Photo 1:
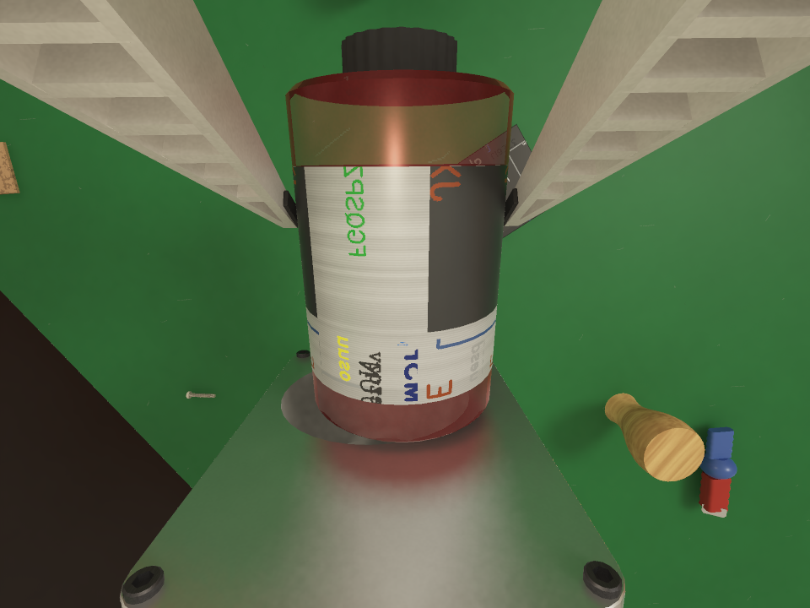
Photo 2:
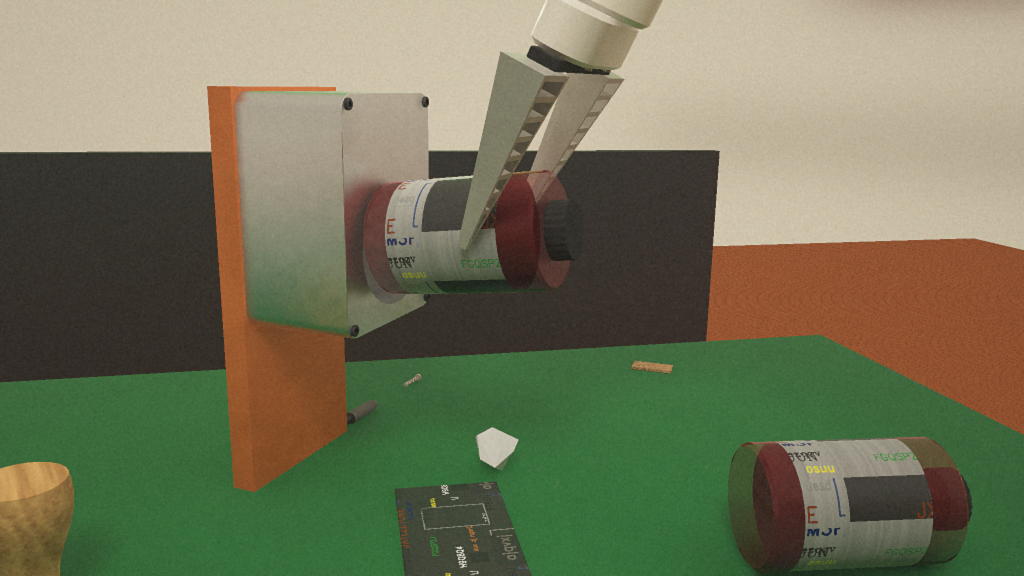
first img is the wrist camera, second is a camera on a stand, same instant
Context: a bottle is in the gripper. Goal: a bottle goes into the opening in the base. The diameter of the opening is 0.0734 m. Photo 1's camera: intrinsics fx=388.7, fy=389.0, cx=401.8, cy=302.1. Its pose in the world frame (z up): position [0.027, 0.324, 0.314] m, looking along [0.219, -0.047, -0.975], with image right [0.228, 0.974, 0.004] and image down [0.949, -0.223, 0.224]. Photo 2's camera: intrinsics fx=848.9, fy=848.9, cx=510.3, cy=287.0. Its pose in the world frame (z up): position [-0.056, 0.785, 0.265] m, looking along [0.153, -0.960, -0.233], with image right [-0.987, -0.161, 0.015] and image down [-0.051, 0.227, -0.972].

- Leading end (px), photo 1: (402,387)
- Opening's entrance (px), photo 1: (376,391)
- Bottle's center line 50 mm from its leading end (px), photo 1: (401,261)
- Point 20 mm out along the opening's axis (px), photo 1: (375,344)
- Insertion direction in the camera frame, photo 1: [0.01, 0.97, 0.22]
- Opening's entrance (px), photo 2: (394,243)
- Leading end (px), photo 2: (392,238)
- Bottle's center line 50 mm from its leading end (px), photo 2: (468,234)
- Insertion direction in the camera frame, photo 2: [-0.93, -0.10, 0.36]
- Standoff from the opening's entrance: 4.0 mm
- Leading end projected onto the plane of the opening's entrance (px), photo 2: (386,238)
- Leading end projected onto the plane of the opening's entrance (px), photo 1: (402,397)

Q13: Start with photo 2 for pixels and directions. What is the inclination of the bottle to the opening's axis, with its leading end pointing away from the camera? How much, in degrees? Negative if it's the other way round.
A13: +2

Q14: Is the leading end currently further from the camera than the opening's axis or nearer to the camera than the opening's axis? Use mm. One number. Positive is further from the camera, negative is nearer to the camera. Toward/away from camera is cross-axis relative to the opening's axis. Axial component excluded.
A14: -11.2

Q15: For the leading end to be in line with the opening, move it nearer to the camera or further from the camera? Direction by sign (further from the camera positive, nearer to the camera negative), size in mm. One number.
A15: +11.2

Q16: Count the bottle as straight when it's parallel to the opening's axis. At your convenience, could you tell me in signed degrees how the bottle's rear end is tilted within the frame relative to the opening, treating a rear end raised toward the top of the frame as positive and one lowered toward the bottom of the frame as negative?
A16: +7°

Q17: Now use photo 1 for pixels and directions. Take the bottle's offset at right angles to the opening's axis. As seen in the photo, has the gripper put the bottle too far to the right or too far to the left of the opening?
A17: It has put it too far to the right.
